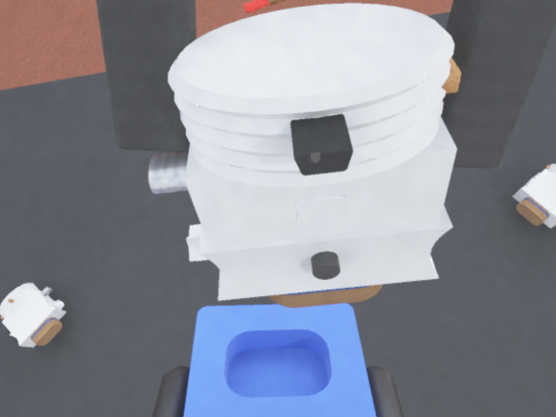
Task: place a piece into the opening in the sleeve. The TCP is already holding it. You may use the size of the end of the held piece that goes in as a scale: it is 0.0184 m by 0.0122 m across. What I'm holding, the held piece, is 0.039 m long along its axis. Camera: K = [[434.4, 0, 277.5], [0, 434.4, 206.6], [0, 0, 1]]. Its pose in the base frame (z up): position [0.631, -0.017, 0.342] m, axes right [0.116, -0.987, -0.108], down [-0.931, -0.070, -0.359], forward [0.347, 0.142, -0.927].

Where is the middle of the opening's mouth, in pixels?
(277, 361)
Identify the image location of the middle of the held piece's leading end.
(322, 273)
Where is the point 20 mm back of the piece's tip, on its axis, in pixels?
(316, 185)
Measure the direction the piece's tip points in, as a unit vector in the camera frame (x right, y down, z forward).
[0.12, 0.67, 0.73]
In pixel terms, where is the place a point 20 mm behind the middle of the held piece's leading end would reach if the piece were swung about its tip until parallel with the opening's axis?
(333, 169)
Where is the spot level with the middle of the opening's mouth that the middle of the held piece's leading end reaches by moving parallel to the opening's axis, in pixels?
(314, 359)
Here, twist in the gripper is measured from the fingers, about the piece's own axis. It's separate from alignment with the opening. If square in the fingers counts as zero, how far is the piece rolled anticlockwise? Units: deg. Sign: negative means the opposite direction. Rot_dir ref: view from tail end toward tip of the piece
1.4
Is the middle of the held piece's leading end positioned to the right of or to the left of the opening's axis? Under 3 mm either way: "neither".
right
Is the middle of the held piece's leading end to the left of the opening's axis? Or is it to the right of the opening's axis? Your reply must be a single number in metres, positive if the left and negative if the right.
-0.0071
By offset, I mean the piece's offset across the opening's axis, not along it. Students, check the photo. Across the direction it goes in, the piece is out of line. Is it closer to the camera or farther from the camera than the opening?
Farther
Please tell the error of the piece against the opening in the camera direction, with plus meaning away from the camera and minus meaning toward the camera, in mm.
+1.0 mm
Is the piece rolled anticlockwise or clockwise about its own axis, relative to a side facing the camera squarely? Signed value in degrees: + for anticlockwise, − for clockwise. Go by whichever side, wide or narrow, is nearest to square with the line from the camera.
3.1
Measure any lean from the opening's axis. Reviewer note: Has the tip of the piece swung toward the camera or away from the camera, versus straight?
The tip has swung 9.1° away from the camera.
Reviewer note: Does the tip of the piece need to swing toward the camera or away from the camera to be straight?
The tip needs to swing 9.1° toward the camera.
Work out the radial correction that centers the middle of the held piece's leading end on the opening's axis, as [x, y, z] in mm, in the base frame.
[-1.2, 7.0, 1.0]
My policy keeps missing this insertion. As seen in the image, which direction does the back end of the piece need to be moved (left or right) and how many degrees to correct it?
Right, 6.2 degrees
